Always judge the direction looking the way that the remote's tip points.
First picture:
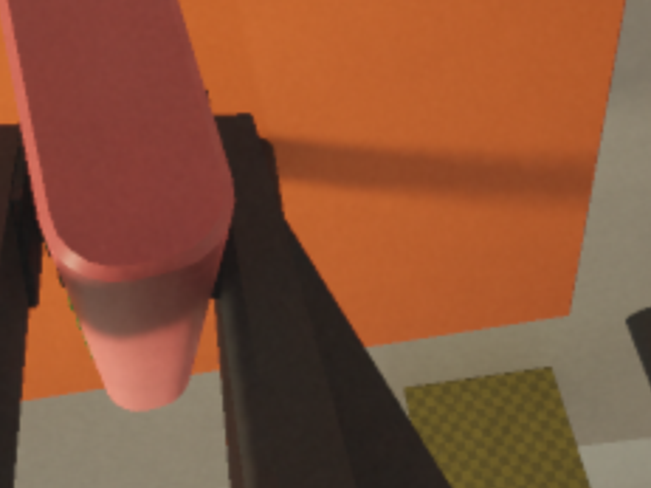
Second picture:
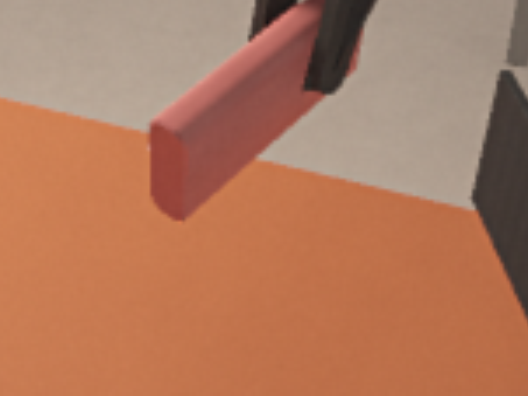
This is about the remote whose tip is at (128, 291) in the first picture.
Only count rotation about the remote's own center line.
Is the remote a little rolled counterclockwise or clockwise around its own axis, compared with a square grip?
Counterclockwise
